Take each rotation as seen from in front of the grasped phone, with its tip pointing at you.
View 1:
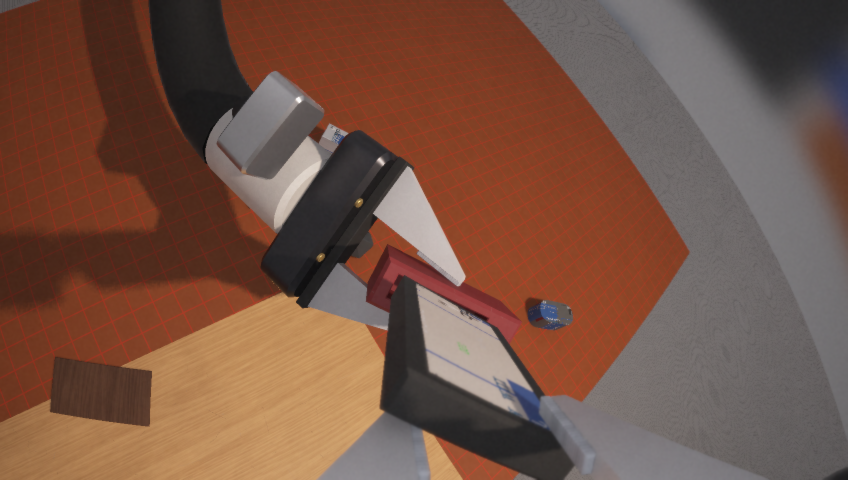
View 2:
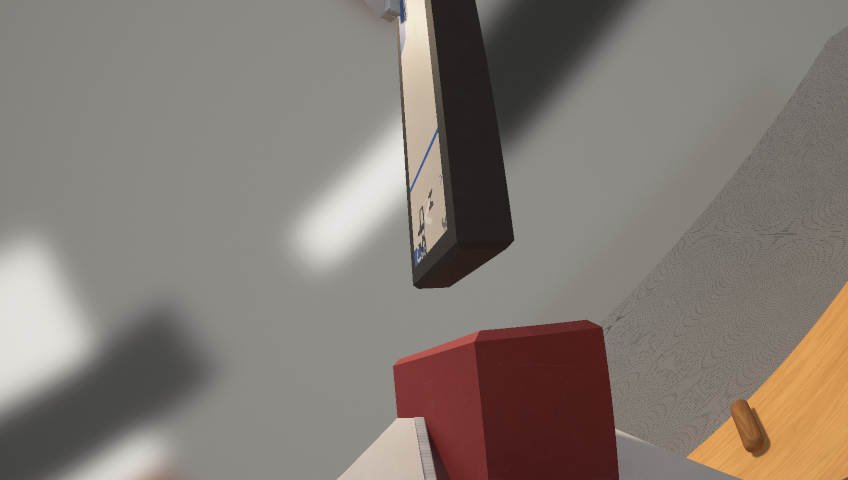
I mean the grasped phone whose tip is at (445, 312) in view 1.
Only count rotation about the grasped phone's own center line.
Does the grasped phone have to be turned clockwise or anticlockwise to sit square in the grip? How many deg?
30 degrees clockwise
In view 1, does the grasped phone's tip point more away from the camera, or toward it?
away
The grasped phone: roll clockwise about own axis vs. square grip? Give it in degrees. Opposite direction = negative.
-30
